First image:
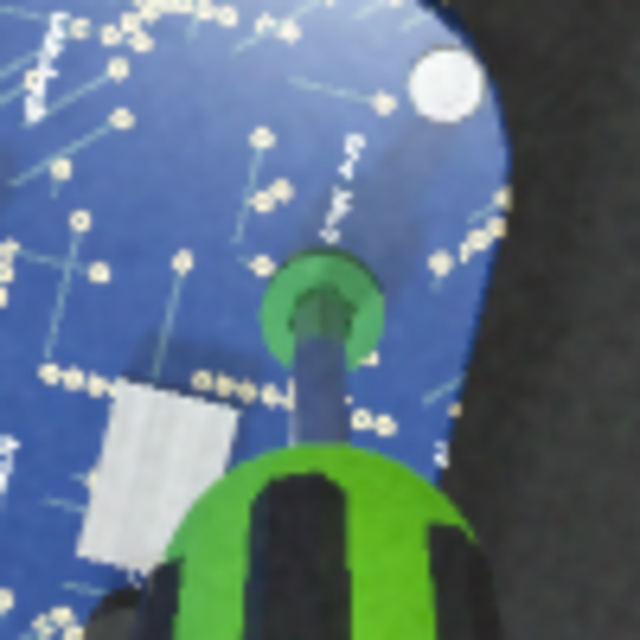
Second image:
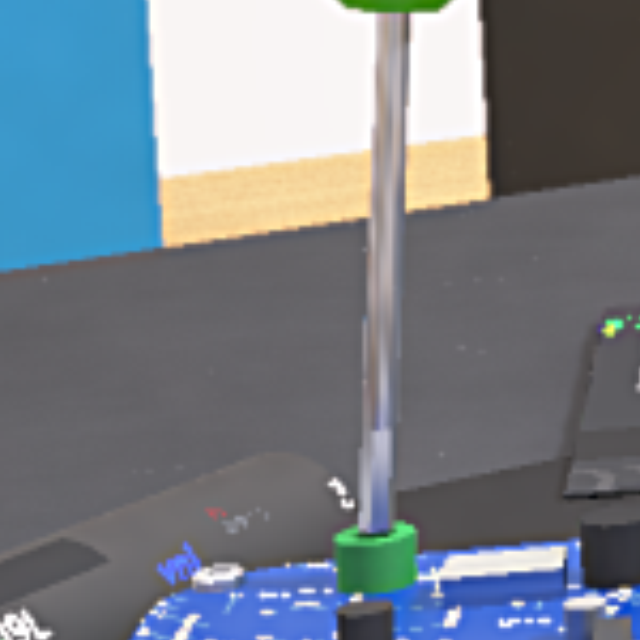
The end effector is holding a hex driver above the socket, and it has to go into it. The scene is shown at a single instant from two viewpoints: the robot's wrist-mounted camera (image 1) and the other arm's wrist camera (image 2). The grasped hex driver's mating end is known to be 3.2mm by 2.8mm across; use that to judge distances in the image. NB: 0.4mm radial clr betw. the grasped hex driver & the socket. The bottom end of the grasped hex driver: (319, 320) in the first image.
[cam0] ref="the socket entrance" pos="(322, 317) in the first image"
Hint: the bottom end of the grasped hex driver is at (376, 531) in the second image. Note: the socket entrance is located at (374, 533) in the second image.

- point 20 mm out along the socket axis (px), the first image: (314, 373)
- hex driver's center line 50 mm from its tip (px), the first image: (321, 585)
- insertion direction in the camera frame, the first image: [0.02, -0.03, 1.00]
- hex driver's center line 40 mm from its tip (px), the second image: (390, 112)
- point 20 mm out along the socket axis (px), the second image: (362, 327)
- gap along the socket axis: 0.3 mm
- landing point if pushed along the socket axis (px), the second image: (376, 533)
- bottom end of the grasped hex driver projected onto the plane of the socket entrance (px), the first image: (319, 320)
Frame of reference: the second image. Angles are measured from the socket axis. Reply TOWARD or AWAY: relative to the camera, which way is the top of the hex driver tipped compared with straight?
AWAY
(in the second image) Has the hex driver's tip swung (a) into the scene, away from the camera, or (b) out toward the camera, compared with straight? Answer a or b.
b
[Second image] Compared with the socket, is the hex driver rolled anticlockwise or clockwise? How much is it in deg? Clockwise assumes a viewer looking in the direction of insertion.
Can't tell exactly from this view: probably between 3 degrees anticlockwise and 31 degrees anticlockwise. I'd look again from closer, or from another side.
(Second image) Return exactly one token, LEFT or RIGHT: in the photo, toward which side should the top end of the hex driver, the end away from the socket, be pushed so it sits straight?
LEFT
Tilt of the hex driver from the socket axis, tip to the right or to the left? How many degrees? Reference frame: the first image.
left, 1 degree
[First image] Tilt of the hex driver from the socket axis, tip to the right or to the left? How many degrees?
left, 1 degree
